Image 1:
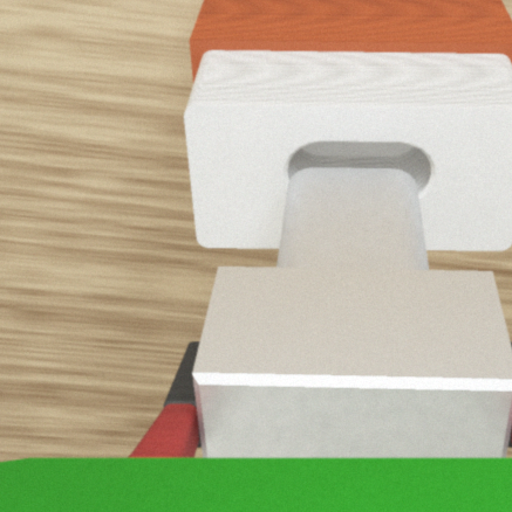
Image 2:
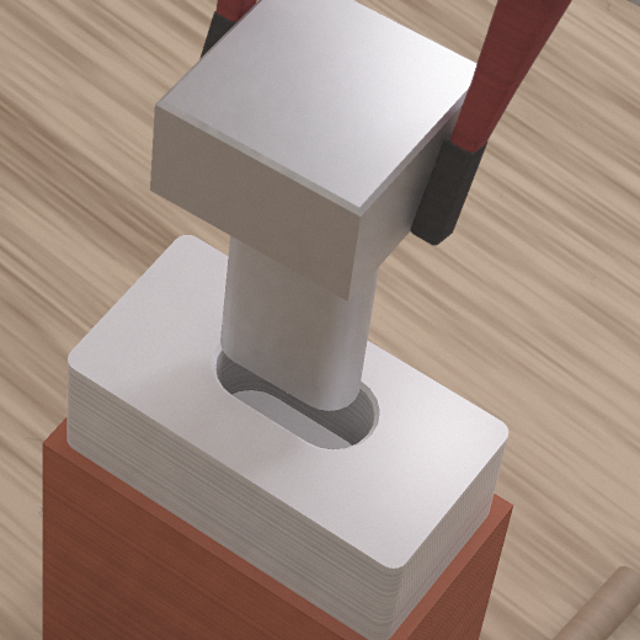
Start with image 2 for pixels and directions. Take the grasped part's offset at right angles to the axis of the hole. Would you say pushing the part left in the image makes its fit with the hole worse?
Yes
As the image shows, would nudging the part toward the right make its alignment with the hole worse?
No
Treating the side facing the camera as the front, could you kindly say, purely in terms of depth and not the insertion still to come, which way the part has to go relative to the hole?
Toward the front
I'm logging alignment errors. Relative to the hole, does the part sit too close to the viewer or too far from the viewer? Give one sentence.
It sits too far from the viewer.
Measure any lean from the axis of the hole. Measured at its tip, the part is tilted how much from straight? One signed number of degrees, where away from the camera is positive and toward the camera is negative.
-3°
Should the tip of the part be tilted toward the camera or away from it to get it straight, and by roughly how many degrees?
Away from the camera, 3°
